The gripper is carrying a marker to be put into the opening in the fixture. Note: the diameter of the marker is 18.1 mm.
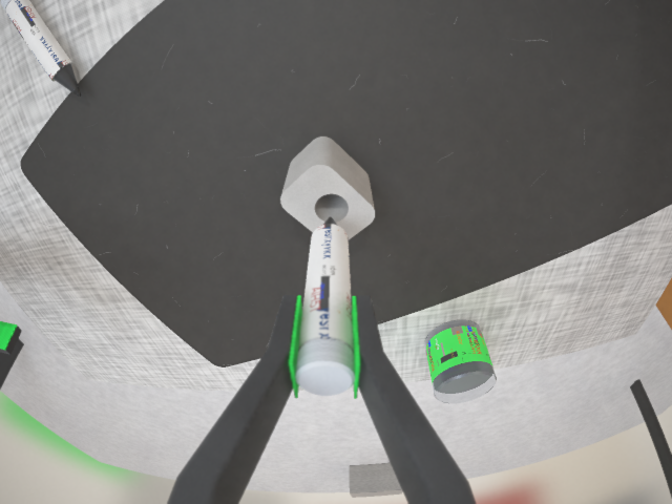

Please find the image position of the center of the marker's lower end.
(330,218)

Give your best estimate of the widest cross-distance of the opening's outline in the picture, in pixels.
34

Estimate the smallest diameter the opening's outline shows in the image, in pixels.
28

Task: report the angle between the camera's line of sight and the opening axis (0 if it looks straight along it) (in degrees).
32

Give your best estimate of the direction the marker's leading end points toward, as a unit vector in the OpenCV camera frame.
[0.00, -0.54, 0.84]

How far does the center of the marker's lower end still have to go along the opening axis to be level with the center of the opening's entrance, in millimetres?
1.9 mm

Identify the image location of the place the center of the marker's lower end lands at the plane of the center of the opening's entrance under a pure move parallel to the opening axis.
(330,216)

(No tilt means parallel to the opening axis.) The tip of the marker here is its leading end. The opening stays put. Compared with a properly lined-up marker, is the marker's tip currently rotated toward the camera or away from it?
The tip is rotated 6° away from the camera.

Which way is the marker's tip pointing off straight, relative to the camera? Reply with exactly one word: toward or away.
away

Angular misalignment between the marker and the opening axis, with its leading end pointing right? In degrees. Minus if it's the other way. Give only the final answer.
0

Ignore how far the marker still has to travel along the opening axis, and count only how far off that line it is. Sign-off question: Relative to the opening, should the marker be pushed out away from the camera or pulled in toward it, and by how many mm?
In toward the camera, 5.0 mm

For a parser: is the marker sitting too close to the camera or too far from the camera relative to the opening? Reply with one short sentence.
It is too far from the camera.

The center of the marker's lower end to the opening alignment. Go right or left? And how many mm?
0.5 mm right

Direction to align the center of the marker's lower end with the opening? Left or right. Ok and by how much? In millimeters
0.5 mm right
